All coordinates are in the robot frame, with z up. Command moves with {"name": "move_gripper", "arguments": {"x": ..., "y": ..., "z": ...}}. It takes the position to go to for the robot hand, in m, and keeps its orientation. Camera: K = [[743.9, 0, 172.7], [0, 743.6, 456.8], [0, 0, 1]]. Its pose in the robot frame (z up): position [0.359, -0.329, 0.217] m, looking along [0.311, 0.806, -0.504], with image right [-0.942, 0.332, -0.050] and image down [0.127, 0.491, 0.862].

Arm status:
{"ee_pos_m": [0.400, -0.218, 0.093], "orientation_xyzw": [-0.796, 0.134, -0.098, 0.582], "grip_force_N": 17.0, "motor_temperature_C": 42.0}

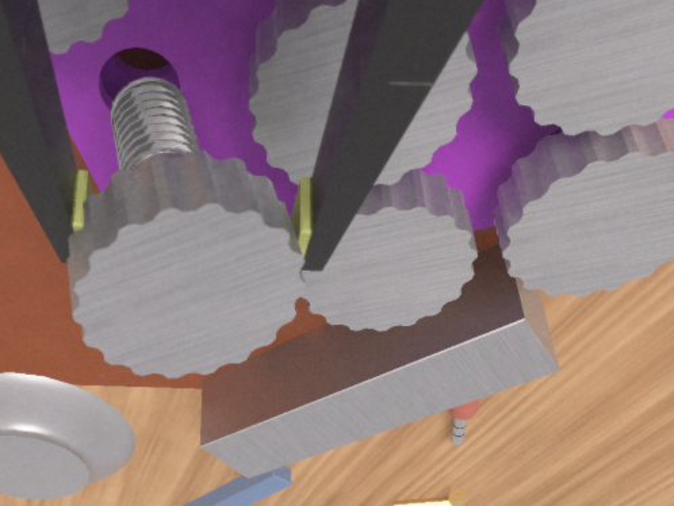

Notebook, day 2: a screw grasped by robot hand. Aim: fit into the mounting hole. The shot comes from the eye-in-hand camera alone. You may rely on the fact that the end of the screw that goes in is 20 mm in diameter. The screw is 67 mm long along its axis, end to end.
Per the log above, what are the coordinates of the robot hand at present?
[0.400, -0.218, 0.093]
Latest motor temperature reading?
42.0 C
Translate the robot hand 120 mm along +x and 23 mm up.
{"name": "move_gripper", "arguments": {"x": 0.520, "y": -0.218, "z": 0.116}}
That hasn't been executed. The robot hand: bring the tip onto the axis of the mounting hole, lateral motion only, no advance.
{"name": "move_gripper", "arguments": {"x": 0.404, "y": -0.218, "z": 0.093}}
